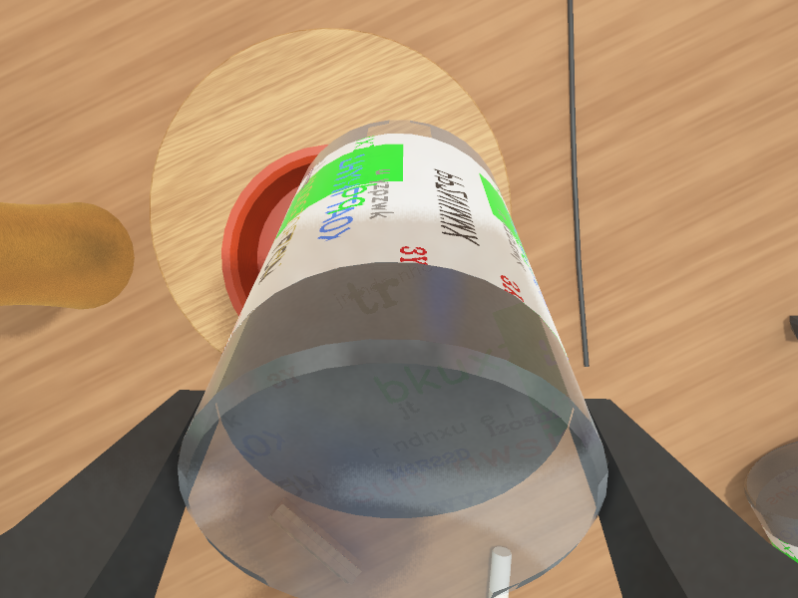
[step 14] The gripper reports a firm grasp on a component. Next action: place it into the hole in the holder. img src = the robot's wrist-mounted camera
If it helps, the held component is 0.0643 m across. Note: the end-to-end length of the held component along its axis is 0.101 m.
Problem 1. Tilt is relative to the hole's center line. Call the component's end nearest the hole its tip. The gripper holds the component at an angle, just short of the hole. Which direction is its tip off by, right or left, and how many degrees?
Right, 2 degrees
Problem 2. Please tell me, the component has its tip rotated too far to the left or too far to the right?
Too far to the right.
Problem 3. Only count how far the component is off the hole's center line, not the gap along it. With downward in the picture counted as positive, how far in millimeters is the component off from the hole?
-11.3 mm
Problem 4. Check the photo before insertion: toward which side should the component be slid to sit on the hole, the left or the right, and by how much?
The left, 21.4 mm
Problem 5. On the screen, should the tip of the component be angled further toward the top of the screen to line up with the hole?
No
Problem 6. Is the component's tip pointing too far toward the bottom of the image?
No
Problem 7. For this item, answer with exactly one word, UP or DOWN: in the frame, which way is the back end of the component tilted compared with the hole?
DOWN
